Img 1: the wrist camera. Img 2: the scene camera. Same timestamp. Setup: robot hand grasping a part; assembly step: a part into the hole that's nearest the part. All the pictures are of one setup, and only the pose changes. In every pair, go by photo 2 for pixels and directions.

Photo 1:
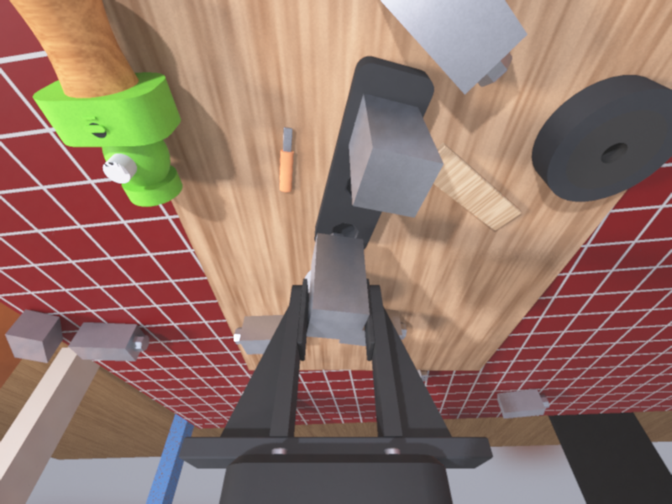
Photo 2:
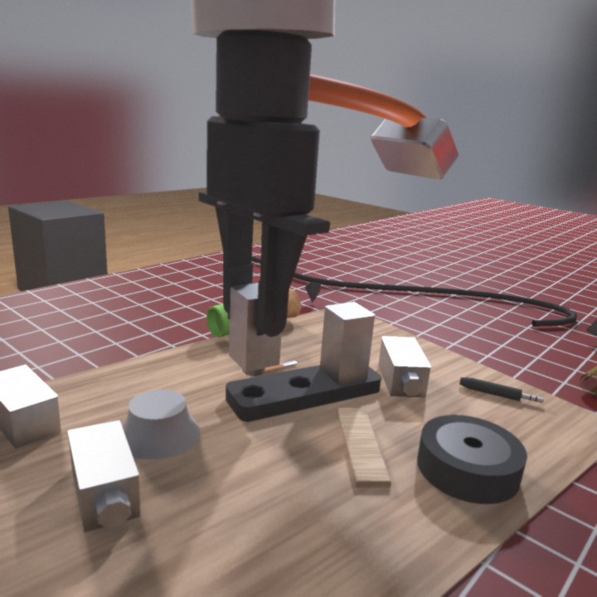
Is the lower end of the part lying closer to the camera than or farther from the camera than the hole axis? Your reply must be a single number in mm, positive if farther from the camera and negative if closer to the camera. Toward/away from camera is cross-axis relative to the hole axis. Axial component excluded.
6

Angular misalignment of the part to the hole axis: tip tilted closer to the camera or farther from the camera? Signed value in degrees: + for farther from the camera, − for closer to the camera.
0

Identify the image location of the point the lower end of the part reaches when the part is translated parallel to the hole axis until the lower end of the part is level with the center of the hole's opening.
[253, 386]

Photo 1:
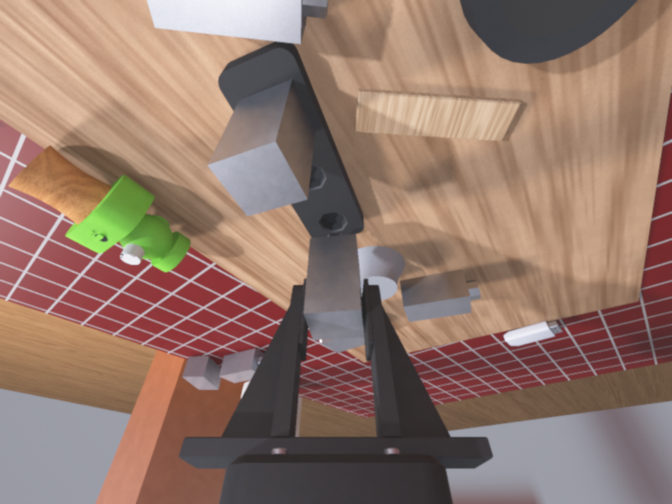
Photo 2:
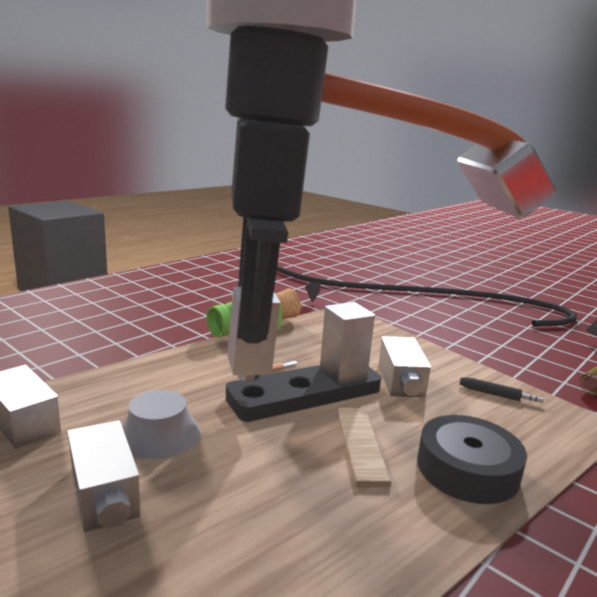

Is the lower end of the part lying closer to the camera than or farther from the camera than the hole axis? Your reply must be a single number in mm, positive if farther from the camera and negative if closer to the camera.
-2

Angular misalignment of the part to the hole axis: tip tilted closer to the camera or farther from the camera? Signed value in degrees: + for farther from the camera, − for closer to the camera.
1

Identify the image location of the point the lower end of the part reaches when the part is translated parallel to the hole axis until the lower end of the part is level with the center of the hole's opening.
[247, 392]

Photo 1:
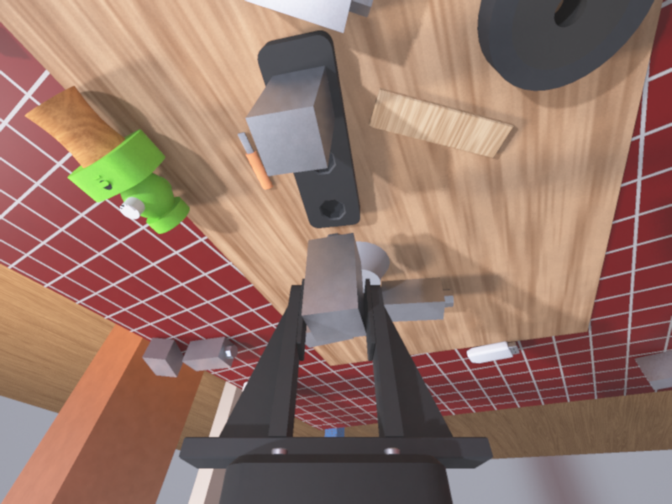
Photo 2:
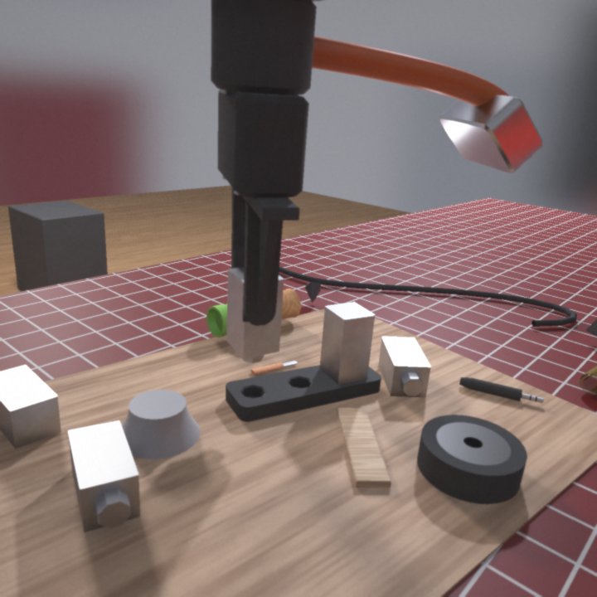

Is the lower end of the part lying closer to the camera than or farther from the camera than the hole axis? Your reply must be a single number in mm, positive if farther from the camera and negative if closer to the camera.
-4

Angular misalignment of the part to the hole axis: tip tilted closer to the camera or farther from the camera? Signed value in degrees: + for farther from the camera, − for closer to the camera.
4

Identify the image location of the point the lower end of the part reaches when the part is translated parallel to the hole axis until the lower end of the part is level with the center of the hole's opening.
[250, 394]

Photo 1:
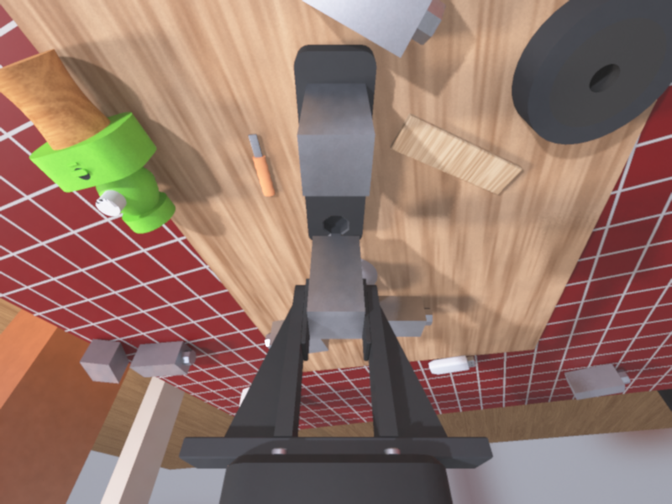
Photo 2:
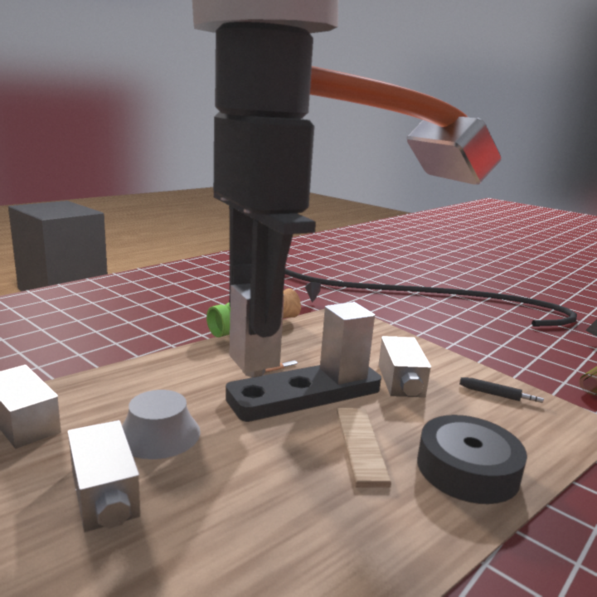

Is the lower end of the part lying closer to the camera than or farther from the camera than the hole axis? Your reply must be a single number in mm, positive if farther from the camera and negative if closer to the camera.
0

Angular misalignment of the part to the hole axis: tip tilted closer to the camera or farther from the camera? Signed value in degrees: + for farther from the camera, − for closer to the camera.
0

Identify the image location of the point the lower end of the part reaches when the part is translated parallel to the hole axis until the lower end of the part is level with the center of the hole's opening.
[253, 391]
